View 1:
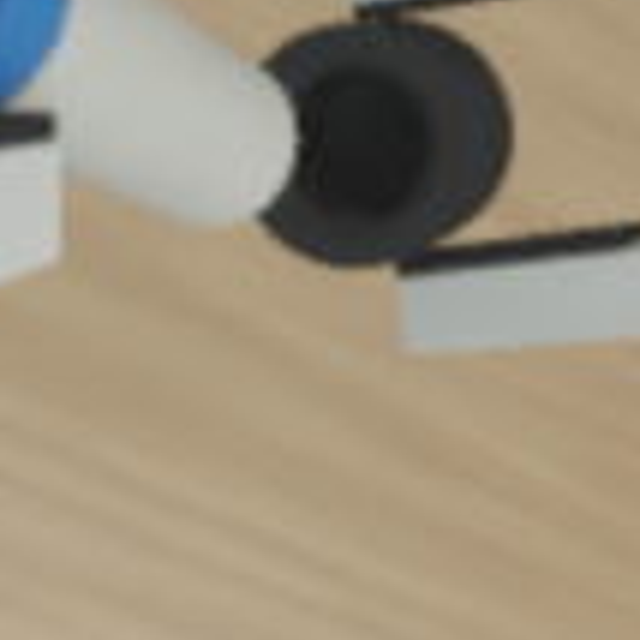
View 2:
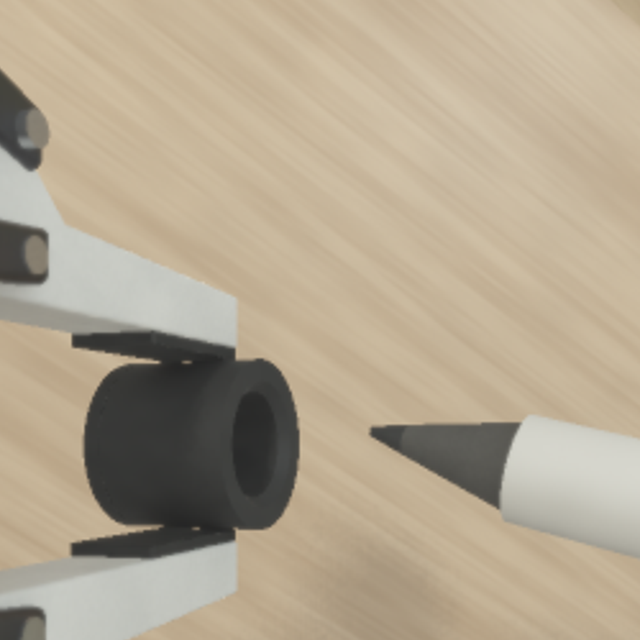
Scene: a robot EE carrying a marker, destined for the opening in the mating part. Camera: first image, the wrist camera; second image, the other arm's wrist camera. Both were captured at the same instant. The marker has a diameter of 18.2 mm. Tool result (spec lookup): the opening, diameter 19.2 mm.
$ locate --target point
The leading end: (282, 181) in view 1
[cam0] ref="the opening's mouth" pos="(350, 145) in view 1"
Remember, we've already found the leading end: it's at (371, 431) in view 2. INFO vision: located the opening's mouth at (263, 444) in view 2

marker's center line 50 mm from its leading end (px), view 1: (138, 100)
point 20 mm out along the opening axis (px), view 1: (306, 158)
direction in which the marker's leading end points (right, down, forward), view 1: [0.28, 0.26, 0.92]
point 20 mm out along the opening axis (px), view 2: (366, 443)
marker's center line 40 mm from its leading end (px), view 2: (596, 487)
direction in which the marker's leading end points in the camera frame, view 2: [-0.89, -0.22, 0.41]
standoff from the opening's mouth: 20 mm
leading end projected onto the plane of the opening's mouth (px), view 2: (271, 431)
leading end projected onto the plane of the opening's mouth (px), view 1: (327, 167)
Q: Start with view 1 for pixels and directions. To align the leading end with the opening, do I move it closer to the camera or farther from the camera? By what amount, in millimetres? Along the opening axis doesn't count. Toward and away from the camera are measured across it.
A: closer, 4 mm
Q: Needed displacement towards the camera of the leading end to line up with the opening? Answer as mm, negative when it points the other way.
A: 4
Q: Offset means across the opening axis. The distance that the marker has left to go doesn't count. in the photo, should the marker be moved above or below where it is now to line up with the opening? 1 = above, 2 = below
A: 1
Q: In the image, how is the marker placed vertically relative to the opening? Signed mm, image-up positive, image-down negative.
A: -2 mm
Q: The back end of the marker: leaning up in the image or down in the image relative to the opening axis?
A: up
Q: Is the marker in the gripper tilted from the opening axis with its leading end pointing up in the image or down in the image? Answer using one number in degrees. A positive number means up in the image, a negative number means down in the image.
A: -13.1
